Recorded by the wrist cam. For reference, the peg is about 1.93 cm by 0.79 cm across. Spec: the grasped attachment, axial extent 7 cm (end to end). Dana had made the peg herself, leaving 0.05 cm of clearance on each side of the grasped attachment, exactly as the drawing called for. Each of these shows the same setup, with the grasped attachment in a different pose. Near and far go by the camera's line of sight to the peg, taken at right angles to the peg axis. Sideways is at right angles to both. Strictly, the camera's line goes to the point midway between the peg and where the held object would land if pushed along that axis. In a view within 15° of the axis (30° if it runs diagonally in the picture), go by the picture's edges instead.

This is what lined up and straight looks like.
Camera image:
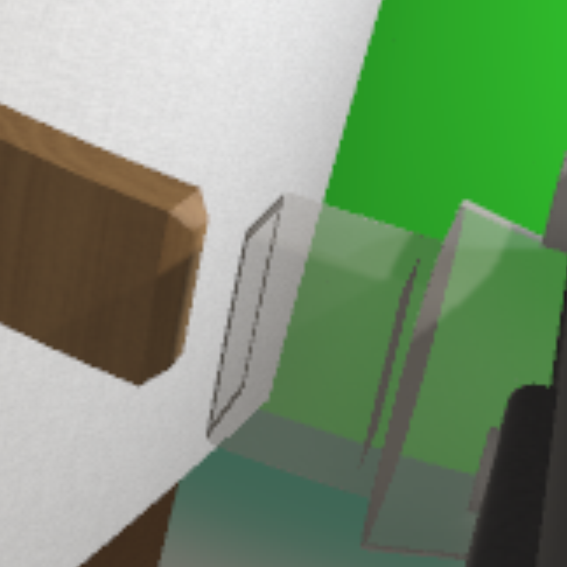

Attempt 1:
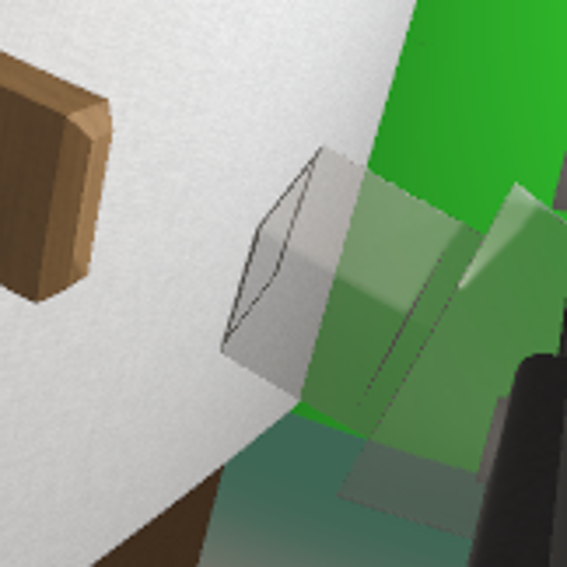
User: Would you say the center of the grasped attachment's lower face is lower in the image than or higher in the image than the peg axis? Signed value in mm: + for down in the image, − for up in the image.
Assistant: -2.8
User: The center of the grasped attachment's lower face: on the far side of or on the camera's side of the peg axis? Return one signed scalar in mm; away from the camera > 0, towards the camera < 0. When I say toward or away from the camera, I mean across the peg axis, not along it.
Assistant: 5.8

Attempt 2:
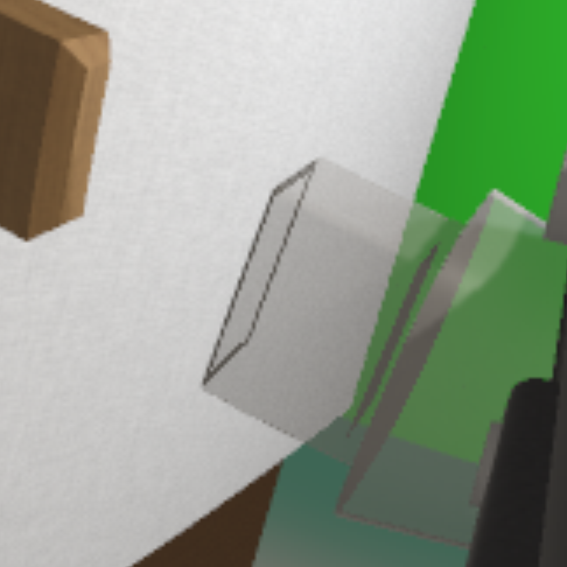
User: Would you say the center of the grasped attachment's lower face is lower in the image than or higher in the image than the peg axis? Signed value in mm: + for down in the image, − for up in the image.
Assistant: 4.3
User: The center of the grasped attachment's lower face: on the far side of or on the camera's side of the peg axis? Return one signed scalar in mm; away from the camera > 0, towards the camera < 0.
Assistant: 13.6

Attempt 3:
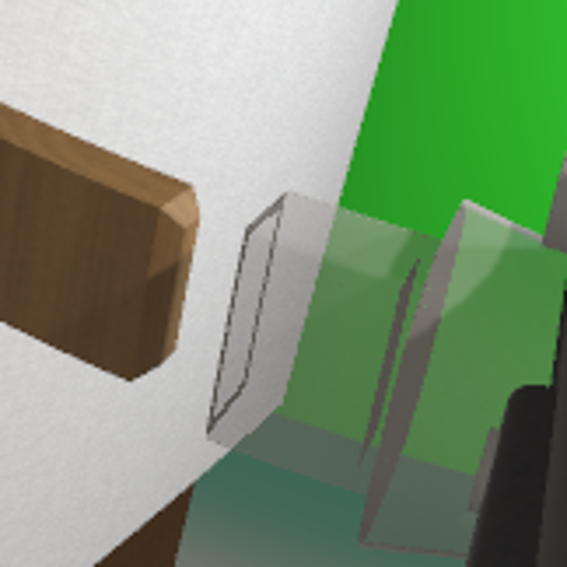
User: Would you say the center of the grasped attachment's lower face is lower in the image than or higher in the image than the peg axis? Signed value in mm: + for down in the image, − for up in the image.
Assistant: -0.3
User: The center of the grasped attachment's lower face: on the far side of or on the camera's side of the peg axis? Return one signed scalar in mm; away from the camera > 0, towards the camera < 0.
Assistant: 0.2
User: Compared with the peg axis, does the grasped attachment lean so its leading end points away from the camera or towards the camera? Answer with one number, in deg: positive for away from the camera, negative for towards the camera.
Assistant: 0

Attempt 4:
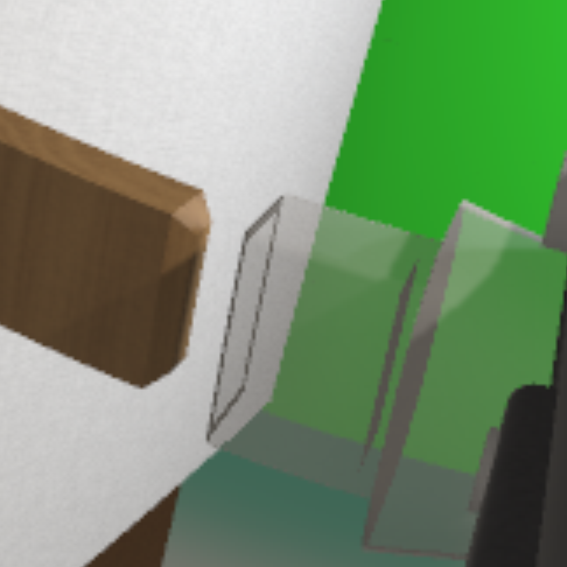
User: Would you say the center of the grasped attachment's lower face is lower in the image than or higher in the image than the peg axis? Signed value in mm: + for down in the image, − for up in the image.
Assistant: 0.1
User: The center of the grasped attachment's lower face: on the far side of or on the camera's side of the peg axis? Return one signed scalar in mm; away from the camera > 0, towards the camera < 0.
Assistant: 0.1

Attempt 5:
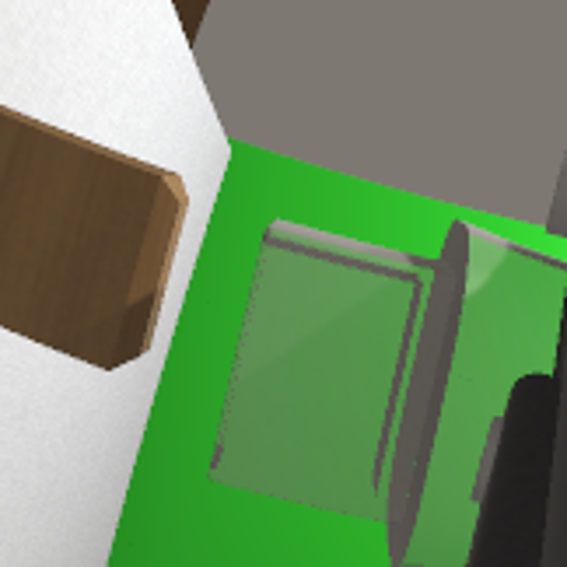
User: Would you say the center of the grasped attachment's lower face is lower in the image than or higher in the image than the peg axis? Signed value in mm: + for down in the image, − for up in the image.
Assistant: 3.6
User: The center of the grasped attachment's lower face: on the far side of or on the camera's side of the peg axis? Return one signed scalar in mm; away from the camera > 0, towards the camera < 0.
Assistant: -3.4
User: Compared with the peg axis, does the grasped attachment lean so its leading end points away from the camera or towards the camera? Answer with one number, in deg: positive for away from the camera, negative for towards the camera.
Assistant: -4

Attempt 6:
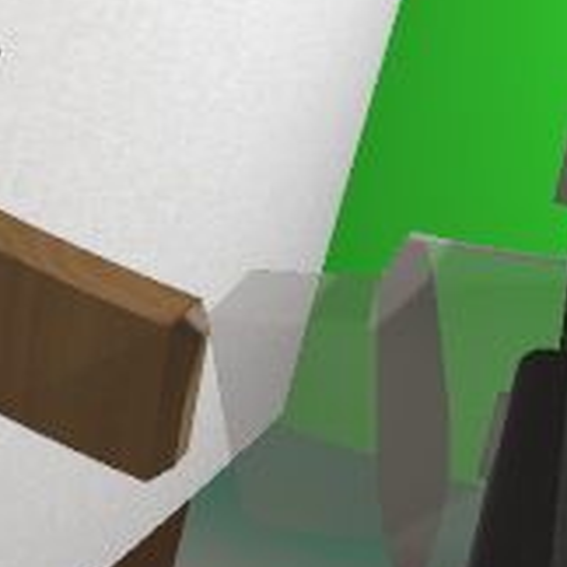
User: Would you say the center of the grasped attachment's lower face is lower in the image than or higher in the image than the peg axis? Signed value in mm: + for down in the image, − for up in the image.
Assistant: -2.2
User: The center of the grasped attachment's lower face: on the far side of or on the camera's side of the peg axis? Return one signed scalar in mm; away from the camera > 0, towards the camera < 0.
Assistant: -2.7

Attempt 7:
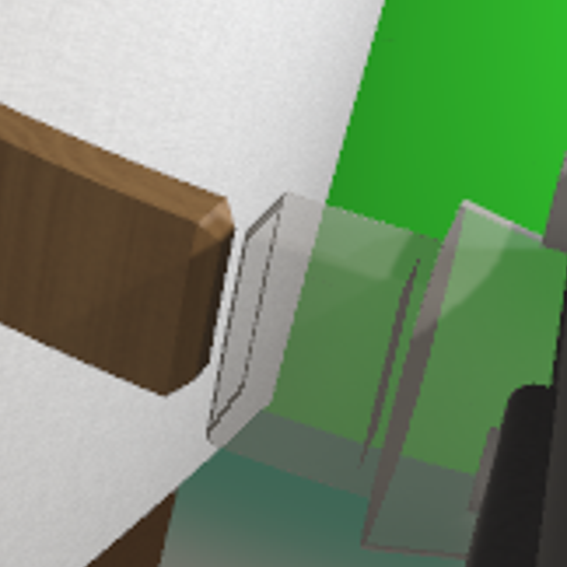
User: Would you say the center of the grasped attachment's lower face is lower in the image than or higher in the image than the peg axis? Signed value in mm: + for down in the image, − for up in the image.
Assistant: 0.0
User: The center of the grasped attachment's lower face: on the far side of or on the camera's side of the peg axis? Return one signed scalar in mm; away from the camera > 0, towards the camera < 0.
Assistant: 0.0
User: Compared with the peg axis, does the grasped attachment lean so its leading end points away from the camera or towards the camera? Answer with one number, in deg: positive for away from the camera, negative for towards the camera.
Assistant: 0
